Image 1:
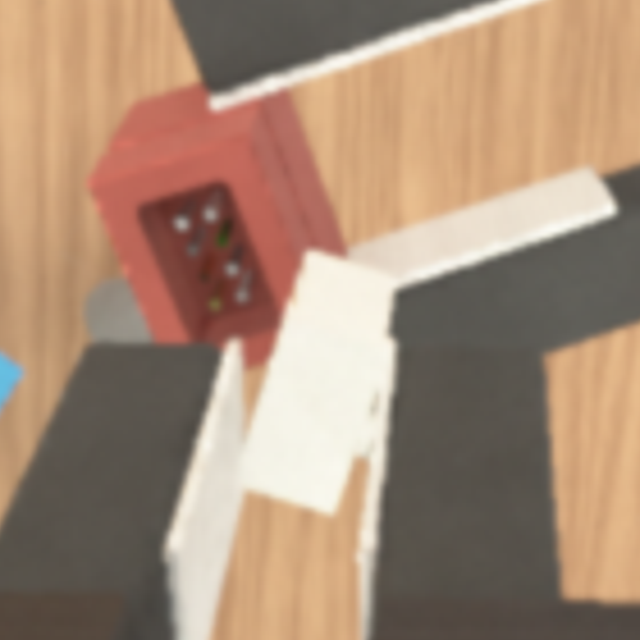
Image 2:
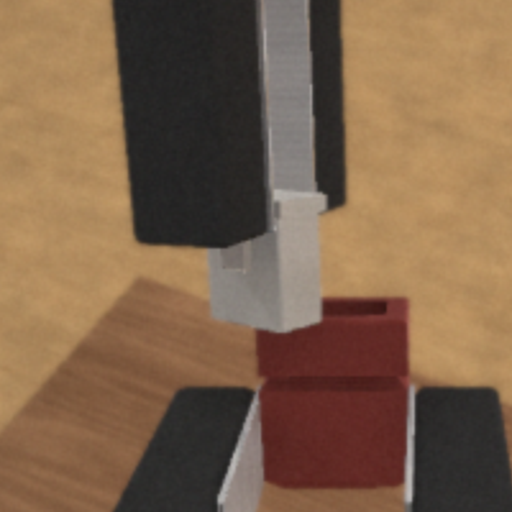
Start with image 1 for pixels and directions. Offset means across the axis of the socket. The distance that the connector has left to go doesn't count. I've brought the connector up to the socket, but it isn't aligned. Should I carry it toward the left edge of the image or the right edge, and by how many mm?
The left edge, 10.7 mm
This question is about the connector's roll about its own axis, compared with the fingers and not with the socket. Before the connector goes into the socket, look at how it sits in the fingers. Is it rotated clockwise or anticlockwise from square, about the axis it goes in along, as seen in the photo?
It's rotated clockwise from square.
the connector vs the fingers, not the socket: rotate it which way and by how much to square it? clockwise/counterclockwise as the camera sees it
counterclockwise, 18°
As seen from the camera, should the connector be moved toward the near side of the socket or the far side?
near
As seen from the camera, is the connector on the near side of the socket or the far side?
far
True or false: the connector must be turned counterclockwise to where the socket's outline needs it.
True
